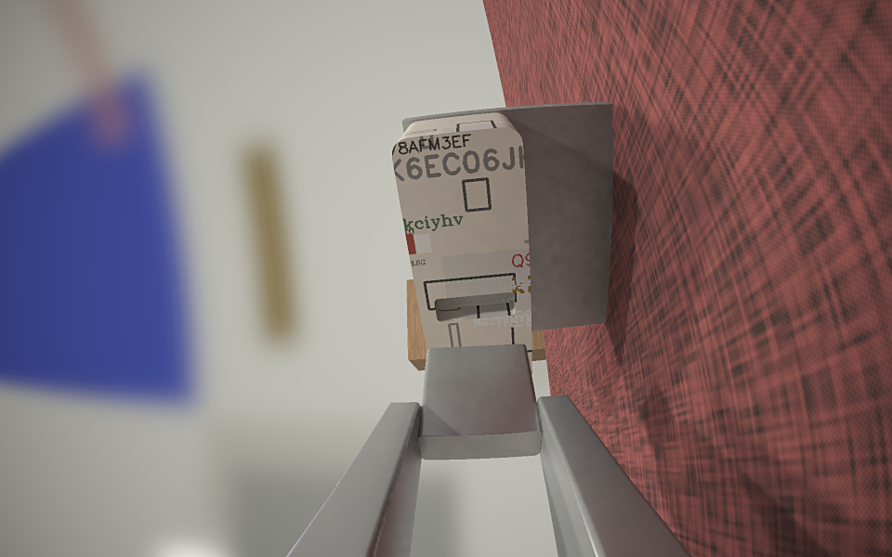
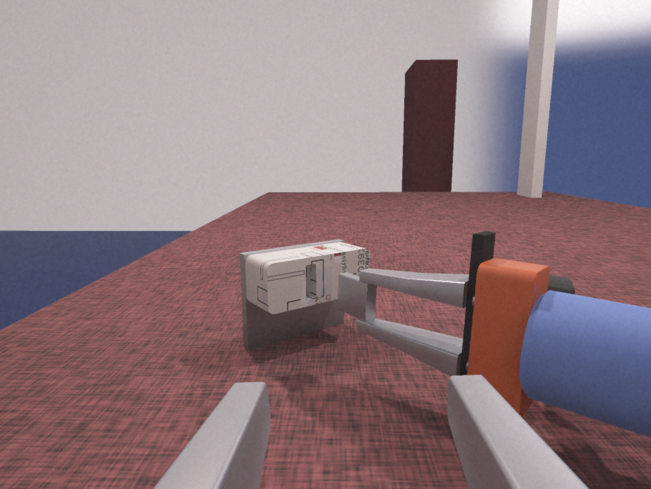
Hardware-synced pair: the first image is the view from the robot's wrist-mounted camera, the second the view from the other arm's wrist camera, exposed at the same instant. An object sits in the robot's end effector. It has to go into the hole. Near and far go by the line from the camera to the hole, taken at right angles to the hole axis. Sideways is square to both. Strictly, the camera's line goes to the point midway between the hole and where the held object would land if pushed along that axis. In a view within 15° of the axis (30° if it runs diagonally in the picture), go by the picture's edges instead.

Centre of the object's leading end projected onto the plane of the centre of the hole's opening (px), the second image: (316, 280)
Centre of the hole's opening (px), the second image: (311, 281)
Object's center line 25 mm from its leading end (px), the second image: (367, 300)
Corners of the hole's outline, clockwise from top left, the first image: (433, 299), (514, 291), (515, 315), (437, 322)
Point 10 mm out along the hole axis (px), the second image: (319, 284)
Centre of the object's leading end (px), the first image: (477, 358)
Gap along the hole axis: 30.7 mm
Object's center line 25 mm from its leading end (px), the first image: (479, 434)
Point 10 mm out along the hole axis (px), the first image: (476, 325)
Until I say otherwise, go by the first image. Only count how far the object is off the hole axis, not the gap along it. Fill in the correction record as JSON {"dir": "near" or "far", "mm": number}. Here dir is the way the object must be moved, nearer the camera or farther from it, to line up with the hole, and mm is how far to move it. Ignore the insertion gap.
{"dir": "far", "mm": 4.5}
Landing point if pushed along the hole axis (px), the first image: (474, 295)
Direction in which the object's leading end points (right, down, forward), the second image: [-0.58, -0.16, 0.80]
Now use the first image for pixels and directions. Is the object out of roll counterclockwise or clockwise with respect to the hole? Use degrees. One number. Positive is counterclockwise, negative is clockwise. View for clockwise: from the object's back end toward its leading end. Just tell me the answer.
-3
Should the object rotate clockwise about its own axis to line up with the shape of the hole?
No
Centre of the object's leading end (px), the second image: (342, 290)
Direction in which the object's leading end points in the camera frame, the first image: [0.02, -0.48, 0.88]
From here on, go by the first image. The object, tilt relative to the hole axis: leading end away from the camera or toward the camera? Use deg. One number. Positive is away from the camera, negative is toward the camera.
0
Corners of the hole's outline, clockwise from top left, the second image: (305, 265), (316, 263), (316, 297), (306, 299)
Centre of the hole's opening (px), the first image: (475, 307)
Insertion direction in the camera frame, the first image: [0.02, -0.48, 0.88]
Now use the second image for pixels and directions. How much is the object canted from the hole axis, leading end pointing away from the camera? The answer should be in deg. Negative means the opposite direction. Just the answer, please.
0
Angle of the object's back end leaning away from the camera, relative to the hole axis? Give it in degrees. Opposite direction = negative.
0
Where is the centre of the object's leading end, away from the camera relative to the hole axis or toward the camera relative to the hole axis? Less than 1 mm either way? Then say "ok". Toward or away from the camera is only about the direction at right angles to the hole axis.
Away
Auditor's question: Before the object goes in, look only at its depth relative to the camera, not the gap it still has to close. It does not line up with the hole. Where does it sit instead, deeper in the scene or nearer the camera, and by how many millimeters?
Deeper in the scene, 4.1 mm
